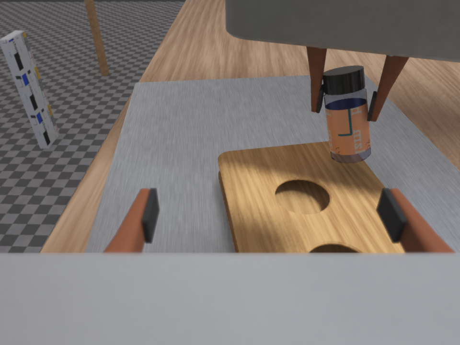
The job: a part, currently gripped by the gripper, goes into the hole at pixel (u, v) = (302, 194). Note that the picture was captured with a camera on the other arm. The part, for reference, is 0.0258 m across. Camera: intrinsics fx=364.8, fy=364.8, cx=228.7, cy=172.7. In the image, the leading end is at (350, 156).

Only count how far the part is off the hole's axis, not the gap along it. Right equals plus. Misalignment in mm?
26 mm
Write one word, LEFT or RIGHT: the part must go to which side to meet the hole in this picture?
LEFT
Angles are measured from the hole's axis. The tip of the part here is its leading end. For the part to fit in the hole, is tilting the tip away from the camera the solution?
Yes
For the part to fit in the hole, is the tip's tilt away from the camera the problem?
No
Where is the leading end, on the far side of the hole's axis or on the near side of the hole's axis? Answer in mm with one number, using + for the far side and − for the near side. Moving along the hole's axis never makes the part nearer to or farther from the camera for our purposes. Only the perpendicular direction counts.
35
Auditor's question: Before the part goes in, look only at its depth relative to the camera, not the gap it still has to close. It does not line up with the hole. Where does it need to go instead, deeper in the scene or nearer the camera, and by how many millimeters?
Nearer the camera, 35 mm
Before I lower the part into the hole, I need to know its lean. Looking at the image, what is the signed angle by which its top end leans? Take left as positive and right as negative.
15.7°
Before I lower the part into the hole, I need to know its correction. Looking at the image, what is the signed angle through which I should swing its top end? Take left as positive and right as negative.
-15.7°
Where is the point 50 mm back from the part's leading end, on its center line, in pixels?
(343, 83)
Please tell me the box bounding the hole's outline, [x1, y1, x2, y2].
[275, 177, 330, 213]
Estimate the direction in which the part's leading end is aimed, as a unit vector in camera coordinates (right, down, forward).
[0.21, 0.90, 0.38]
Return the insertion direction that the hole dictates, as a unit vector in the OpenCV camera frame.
[0.01, 0.80, 0.60]
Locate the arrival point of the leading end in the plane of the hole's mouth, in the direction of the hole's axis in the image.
(347, 170)
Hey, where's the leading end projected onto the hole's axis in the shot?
(304, 180)
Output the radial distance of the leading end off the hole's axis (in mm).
44 mm
